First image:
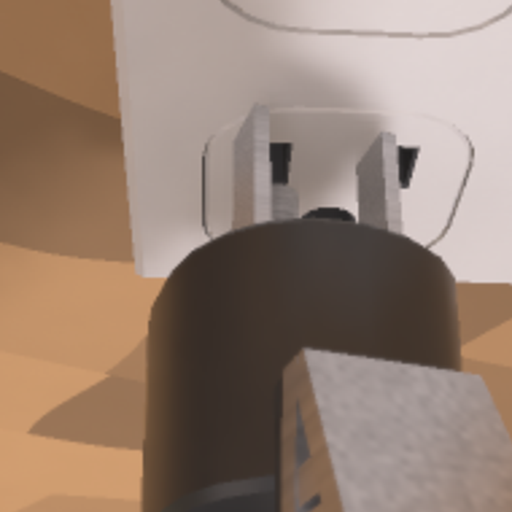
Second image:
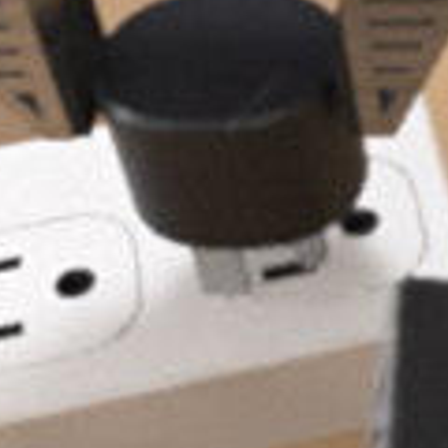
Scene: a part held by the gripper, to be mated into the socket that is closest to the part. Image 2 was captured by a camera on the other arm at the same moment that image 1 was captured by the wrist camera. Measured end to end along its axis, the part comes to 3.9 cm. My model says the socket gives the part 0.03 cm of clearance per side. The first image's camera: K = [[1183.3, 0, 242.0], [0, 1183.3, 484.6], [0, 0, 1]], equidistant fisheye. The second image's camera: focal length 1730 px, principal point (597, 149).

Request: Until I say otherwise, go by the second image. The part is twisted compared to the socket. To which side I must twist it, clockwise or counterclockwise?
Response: Counterclockwise

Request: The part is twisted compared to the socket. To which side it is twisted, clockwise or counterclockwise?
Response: Clockwise

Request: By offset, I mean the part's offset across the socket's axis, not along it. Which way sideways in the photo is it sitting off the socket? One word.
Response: left

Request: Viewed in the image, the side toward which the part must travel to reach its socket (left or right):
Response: Right

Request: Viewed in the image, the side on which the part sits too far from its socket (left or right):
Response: Left

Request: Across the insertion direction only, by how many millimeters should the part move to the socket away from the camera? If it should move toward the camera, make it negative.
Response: +4 mm

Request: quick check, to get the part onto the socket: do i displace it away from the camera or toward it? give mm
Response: away from the camera, 4 mm
